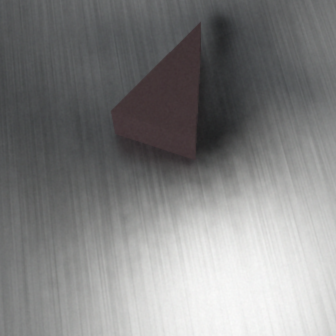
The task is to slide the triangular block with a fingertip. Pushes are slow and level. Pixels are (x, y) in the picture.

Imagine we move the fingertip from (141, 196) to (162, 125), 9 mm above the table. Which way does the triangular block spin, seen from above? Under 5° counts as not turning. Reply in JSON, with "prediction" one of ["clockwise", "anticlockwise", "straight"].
{"prediction": "straight"}
